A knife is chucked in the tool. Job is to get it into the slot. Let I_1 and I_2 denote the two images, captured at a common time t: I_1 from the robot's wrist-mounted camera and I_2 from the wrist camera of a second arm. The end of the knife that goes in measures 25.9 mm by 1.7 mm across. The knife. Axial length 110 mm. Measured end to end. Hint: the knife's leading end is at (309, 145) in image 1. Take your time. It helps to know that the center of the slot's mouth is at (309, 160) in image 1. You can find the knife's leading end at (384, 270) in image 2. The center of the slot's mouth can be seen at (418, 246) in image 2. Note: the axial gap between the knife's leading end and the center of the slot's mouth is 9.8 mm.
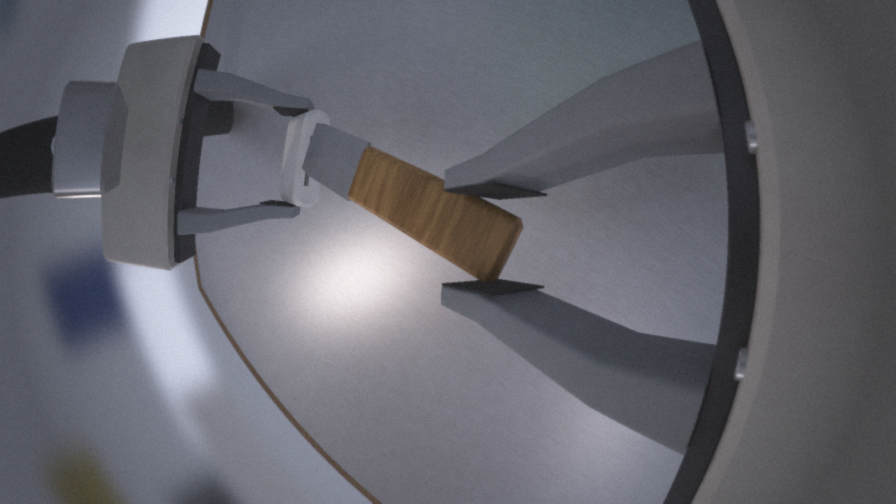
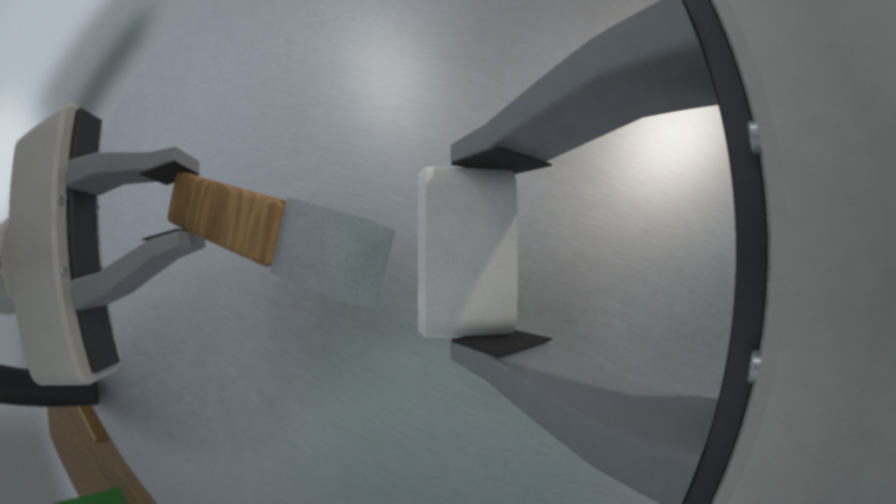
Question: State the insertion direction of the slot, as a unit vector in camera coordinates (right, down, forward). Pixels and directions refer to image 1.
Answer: [-0.72, -0.23, 0.66]
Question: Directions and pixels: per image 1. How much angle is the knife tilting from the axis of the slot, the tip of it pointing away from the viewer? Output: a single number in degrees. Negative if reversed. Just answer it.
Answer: -11
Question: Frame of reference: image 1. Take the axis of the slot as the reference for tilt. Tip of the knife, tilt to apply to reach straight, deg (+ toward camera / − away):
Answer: -11°
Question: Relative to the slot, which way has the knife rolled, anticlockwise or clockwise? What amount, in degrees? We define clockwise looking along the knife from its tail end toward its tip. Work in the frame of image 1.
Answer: Clockwise, 3°
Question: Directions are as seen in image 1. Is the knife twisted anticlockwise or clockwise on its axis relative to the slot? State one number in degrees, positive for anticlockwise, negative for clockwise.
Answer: -3
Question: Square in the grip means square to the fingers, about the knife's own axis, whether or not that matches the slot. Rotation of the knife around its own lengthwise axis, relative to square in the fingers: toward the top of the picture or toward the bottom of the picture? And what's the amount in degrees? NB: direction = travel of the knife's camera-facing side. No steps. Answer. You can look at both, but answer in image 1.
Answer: Down, 3°
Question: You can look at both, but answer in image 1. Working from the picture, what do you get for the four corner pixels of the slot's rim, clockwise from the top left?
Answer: (310, 135), (315, 135), (308, 186), (303, 185)
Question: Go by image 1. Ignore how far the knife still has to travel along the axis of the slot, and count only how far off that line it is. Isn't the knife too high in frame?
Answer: Yes
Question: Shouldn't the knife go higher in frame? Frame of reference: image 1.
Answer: No
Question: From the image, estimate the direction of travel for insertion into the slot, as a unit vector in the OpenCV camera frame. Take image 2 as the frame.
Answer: [0.99, 0.00, 0.10]
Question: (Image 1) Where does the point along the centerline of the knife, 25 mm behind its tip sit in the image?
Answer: (338, 160)
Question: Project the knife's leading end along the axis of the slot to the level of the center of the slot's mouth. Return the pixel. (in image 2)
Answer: (418, 270)
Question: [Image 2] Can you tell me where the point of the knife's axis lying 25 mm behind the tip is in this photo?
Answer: (313, 246)
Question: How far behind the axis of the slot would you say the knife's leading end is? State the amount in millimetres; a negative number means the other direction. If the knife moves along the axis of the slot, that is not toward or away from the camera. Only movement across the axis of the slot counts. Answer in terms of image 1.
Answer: -3.6
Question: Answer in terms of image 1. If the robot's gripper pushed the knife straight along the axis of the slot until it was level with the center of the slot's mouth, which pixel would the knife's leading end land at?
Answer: (302, 146)
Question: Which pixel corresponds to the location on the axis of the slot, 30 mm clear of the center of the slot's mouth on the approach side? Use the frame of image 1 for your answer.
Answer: (333, 160)
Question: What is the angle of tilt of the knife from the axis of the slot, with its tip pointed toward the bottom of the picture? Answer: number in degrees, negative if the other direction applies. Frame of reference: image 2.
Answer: 16
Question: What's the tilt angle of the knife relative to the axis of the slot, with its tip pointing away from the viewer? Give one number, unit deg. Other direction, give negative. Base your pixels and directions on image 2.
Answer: -14
